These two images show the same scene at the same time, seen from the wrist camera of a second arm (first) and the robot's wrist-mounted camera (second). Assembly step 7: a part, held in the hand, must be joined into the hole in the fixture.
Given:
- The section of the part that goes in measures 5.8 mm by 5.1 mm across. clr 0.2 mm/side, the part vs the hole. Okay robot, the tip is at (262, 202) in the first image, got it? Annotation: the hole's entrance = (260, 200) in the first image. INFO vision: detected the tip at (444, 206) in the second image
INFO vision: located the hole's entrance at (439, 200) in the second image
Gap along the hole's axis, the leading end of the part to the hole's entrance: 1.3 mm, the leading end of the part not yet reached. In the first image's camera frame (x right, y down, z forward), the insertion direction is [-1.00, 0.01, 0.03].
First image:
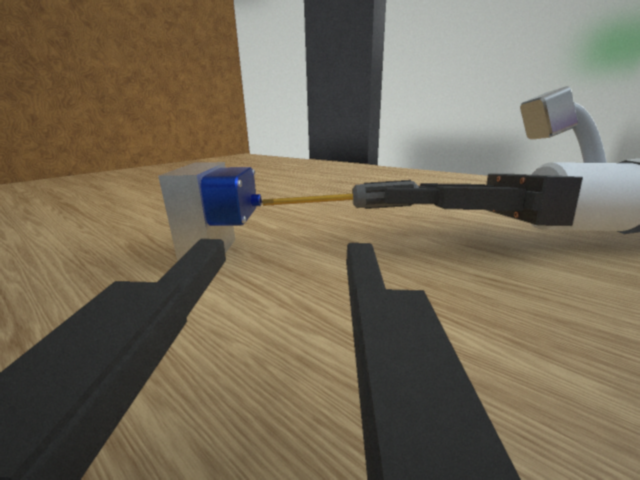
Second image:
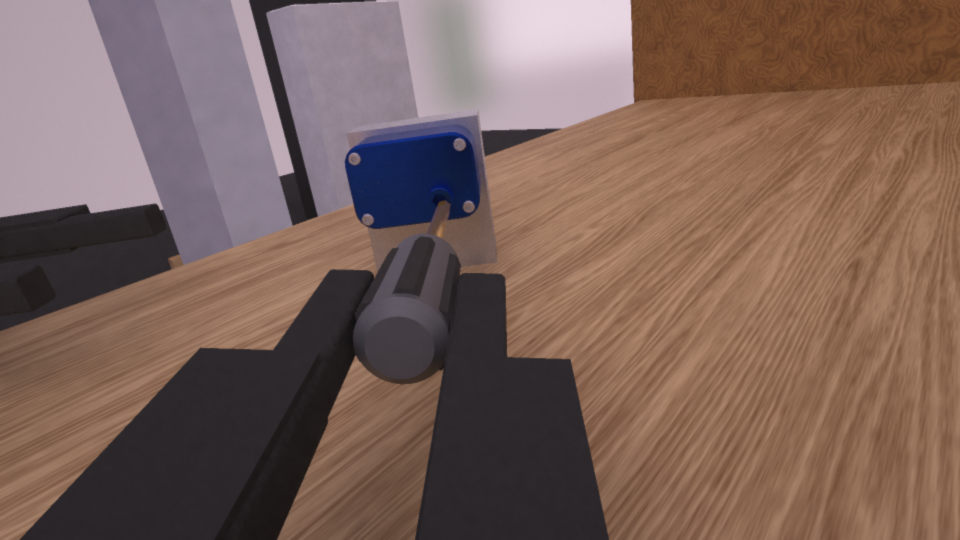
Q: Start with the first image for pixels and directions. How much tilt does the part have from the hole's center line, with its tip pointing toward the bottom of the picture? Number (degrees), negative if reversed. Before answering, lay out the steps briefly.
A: Tip at (262, 202)
50 mm back along its center line: (320, 198)
If it were straight, that would be at (320, 201)
The difference has a component of 2.9 px toward the top of the picture
At about 1.18 px/mm, that's 2.9 / 1.18 = 2.5 mm
Its back end leans asin(2.5 / 50) = 3° that way, so its tip points toward the bottom of the picture
Final answer: 3
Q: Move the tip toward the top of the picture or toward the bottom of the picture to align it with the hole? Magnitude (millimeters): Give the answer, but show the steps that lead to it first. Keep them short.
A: Tip at (262, 202), hole at (260, 200)
Gap along the axis ≈ 1.3 mm
Pushed straight in, it lands at (261, 202)
Its miss has a component of 2.4 px toward the bottom of the picture
Scale that way ≈ 1.18 px/mm
Offset = 2.4 / 1.18 = 2.0 mm
Final answer: 2.0 mm up
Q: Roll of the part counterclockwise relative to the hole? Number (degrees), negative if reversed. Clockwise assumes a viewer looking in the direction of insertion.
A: 8
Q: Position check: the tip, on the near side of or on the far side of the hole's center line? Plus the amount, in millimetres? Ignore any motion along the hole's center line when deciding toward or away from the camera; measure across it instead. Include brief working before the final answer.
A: The first image: tip at (262, 202), hole at (260, 200)
The second image: tip at (444, 206), hole at (439, 200)
Let g be the gap along the axis, d the offset away from the first image's camera, and s the offset downward in the first image
s ≈ 2.1 mm
In the first image it looks 1.8 mm out along the axis: 0.98 g + 0.22 d = 1.8
In the second image it looks 2.7 mm across the axis (right is positive): 0.98 d + 0.21 s = 2.7
Solving: g = 1.3 mm, d = 2.3 mm
Final answer: 2.3 mm to the far side
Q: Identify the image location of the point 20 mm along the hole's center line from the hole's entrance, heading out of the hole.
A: (283, 199)
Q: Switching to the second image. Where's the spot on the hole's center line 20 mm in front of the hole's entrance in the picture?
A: (435, 213)
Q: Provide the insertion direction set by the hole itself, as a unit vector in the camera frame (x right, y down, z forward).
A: [0.02, -0.37, 0.93]
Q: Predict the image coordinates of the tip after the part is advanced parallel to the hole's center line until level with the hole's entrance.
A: (444, 205)
